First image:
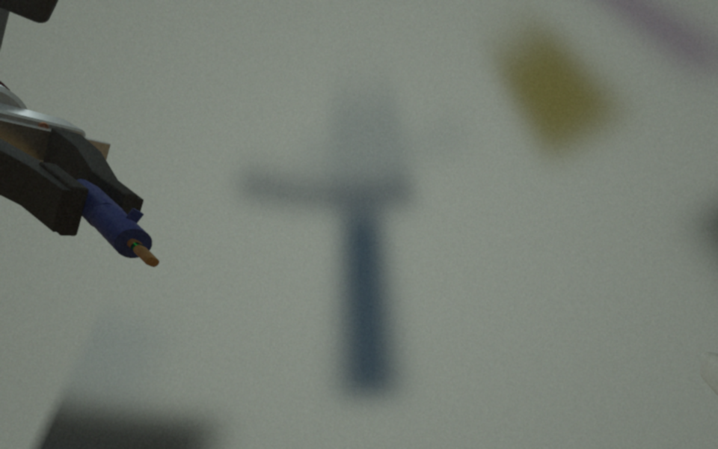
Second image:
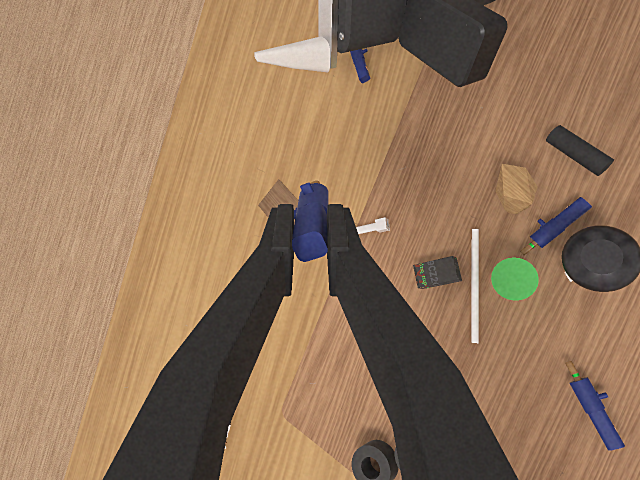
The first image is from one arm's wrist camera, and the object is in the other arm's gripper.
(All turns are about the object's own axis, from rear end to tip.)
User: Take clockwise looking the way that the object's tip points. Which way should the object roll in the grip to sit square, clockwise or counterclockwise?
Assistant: Clockwise
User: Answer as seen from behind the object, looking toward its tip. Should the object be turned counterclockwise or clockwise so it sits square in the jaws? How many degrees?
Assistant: Clockwise, 22°
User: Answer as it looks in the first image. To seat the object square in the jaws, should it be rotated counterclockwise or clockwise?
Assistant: Counterclockwise
